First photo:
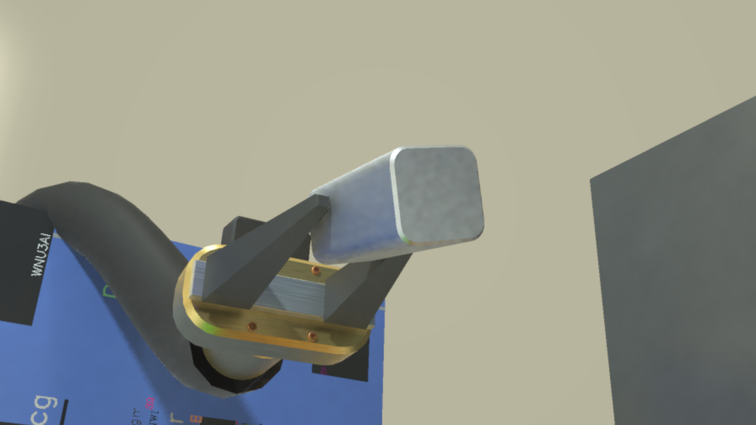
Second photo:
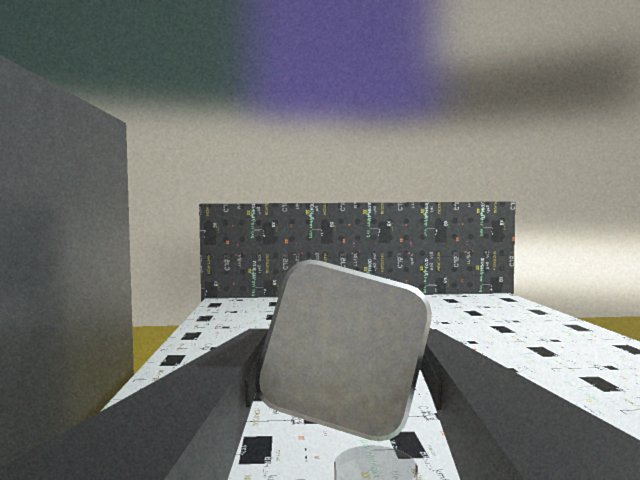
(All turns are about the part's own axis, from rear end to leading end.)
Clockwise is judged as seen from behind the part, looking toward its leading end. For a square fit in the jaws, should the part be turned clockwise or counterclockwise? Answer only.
Counterclockwise

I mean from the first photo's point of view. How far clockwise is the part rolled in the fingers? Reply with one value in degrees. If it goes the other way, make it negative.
-16

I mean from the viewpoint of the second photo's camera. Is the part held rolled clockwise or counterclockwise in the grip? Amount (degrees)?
Clockwise, 16 degrees

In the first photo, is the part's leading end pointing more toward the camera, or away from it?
Toward

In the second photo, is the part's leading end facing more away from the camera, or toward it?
Away
